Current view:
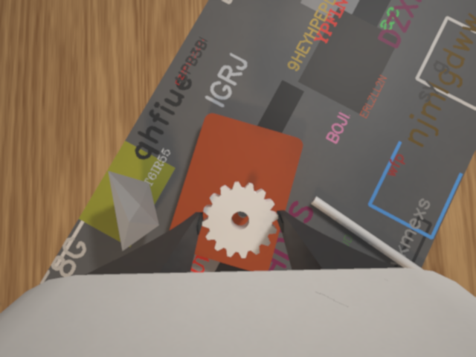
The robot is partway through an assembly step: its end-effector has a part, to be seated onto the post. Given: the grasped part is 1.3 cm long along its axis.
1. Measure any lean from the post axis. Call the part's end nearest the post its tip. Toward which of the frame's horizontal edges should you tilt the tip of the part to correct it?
Toward the bottom edge
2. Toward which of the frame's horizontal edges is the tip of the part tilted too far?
Toward the top edge
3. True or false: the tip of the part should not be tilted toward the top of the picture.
True
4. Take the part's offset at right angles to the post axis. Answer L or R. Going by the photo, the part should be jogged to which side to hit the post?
R
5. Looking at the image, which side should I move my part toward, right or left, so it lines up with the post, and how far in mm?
Right, 3.1 mm
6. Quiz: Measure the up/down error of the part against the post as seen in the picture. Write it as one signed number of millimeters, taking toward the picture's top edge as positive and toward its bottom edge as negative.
-2.6 mm
